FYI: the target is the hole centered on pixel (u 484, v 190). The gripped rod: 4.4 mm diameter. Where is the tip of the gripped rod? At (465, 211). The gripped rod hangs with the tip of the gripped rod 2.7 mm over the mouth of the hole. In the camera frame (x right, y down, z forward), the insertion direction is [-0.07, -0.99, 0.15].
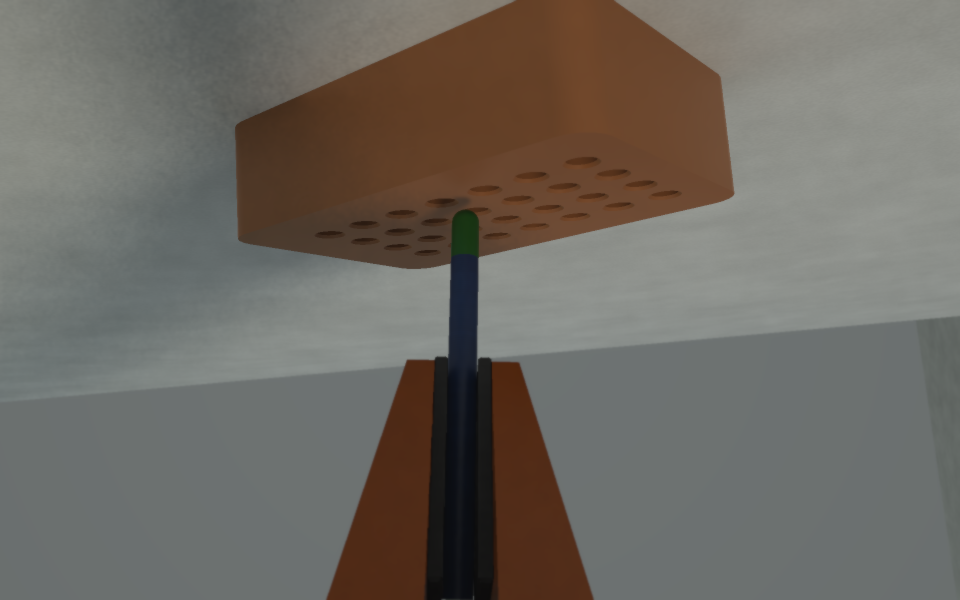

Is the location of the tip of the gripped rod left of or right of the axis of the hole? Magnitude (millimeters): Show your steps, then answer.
Tip at (465, 211), hole at (484, 190)
Gap along the axis ≈ 2.7 mm
Pushed straight in, it lands at (464, 195)
Its miss has a component of 20.2 px left
Scale that way ≈ 6.24 px/mm
Offset = 20.2 / 6.24 = 3.2 mm
Answer: Left, 3.2 mm

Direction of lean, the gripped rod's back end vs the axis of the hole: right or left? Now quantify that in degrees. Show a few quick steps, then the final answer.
Tip at (465, 211)
50 mm back along its center line: (459, 531)
If it were straight, that would be at (487, 530)
The difference has a component of 26.4 px left
At about 6.84 px/mm, that's 26.4 / 6.84 = 3.9 mm
Its back end leans asin(3.9 / 50) = 4° that way, so its tip points right
Answer: Left, 4 degrees

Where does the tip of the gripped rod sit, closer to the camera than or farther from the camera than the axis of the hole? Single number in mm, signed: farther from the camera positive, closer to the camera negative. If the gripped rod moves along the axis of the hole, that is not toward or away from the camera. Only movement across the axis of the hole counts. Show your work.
Tip at (465, 211), hole at (484, 190)
Gap along the axis ≈ 2.7 mm
Pushed straight in, it lands at (464, 195)
Its miss has a component of 2.7 px farther from the camera
Scale that way ≈ 1.72 px/mm
Offset = 2.7 / 1.72 = 1.6 mm
Answer: +1.6

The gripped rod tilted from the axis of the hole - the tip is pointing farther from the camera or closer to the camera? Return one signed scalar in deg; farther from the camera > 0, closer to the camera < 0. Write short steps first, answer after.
If it were straight, the gripped rod would be seen about 75° from end-on
It's seen about 64° from end-on
Its back end leans 75 - 64 = 11° closer to the camera, so its tip points farther from the camera
Answer: +11
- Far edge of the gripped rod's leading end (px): (465, 213)
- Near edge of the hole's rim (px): (484, 186)
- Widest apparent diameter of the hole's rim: 30 px
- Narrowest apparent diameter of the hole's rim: 8 px
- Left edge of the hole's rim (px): (469, 191)
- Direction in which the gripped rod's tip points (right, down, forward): [0.01, -0.94, 0.35]
